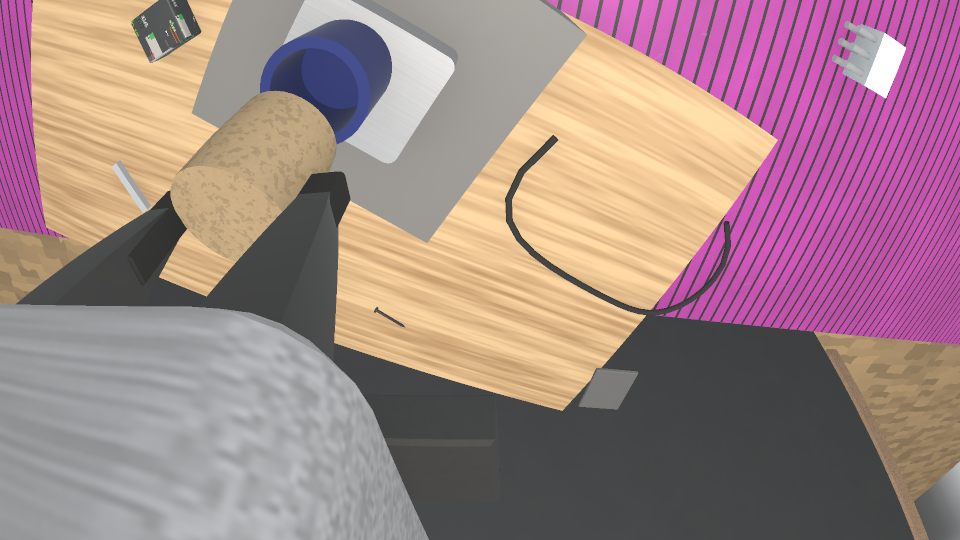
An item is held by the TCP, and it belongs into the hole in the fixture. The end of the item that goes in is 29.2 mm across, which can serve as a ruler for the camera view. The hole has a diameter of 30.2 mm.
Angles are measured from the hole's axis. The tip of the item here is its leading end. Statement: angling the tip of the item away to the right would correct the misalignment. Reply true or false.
false
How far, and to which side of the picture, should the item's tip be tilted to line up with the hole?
8° to the left
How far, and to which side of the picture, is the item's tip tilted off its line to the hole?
8° to the right
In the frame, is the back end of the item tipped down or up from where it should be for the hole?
down
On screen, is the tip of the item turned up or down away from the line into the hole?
up
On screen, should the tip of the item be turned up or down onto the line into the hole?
down
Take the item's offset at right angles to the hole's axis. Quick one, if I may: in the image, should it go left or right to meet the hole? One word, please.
left
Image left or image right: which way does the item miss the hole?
Image right
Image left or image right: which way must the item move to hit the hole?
Image left
